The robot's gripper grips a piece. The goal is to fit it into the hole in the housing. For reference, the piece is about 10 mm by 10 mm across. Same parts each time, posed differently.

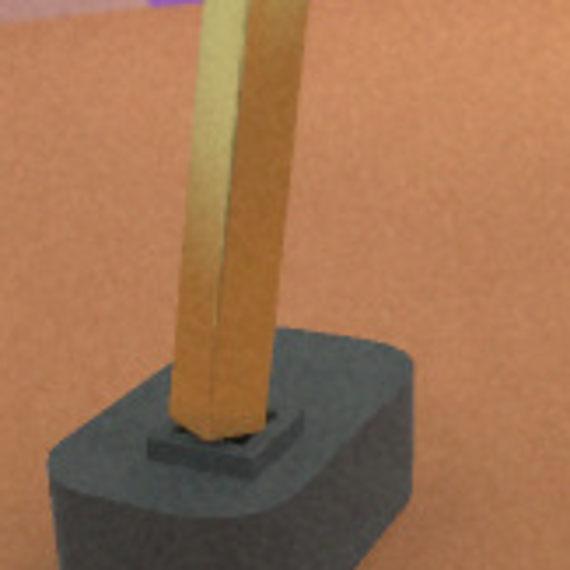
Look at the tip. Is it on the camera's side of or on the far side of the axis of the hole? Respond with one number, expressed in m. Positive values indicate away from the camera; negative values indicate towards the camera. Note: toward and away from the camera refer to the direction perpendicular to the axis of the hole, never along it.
-0.0021
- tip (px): (216, 422)
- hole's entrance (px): (226, 421)

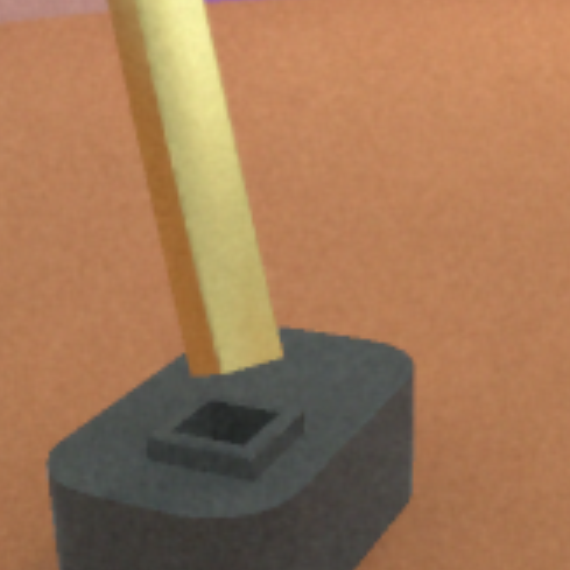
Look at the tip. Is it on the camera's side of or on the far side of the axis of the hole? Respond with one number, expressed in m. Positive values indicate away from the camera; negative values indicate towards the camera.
-0.0015
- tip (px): (236, 366)
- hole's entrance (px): (226, 421)

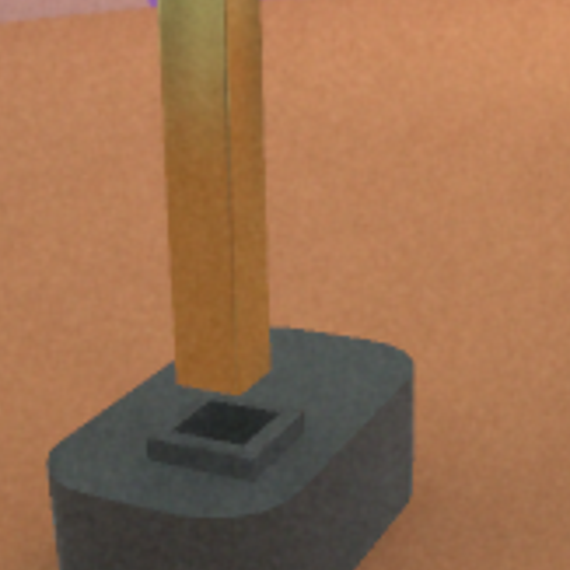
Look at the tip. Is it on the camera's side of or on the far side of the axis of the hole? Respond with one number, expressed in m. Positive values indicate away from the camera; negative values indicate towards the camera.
0.0000
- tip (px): (224, 376)
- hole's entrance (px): (226, 421)

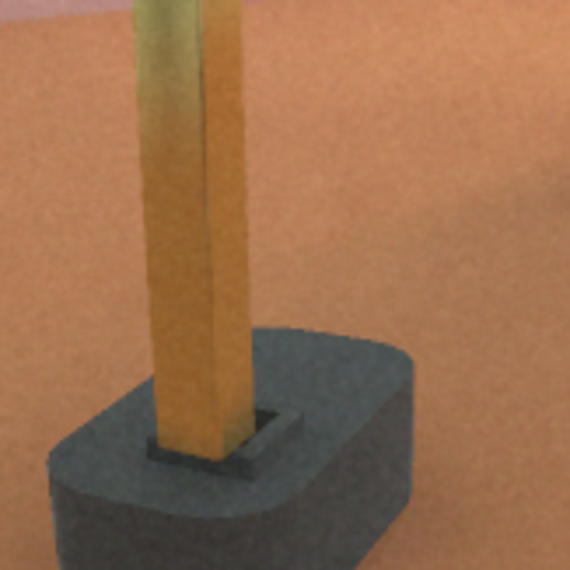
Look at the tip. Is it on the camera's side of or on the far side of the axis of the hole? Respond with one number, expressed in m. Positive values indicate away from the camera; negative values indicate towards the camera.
-0.0057
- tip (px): (207, 438)
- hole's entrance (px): (226, 421)

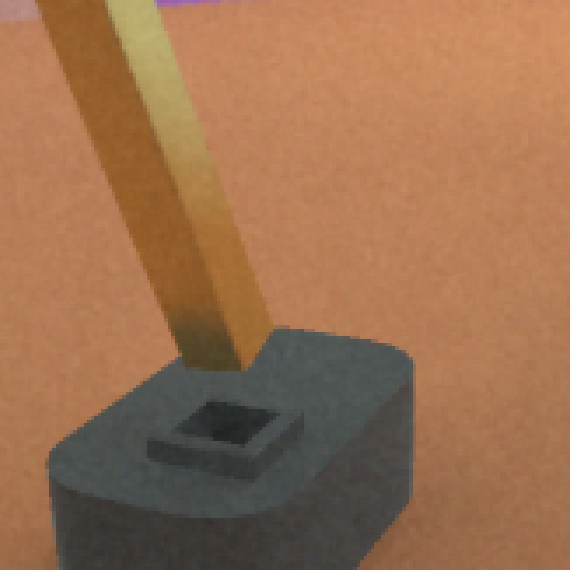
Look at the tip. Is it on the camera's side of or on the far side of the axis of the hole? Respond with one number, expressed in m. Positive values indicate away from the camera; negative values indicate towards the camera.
0.0016
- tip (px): (229, 347)
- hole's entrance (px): (226, 421)

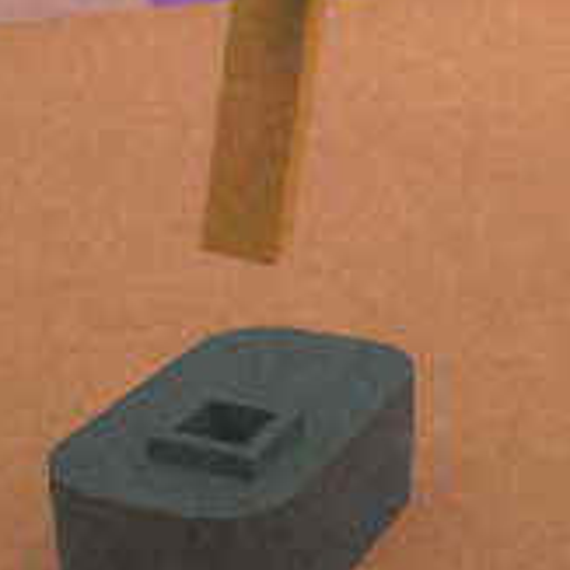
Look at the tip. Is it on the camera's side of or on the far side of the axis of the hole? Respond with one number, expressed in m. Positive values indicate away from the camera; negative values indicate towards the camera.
-0.0018
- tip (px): (247, 243)
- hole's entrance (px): (226, 421)

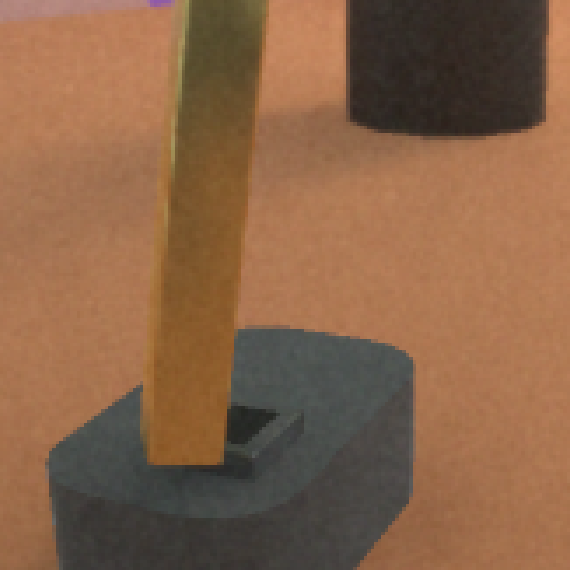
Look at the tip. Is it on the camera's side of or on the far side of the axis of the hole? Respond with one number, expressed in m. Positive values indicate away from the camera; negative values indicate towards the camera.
-0.0098
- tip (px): (180, 446)
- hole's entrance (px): (226, 421)

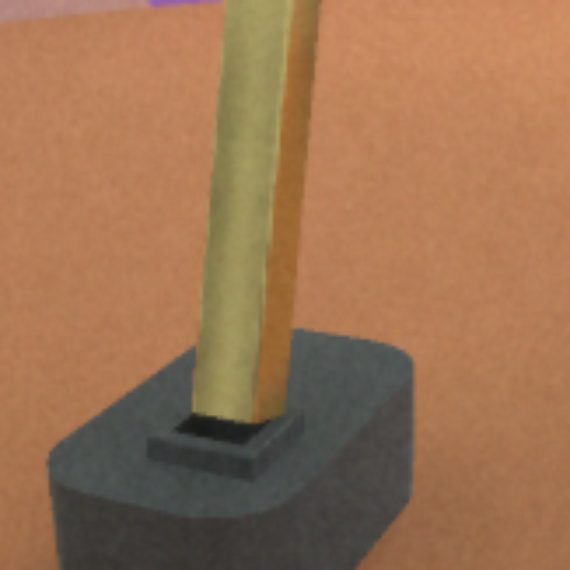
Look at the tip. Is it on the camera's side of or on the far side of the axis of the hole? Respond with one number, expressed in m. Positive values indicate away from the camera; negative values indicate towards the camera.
-0.0003
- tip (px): (238, 412)
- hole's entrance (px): (226, 421)
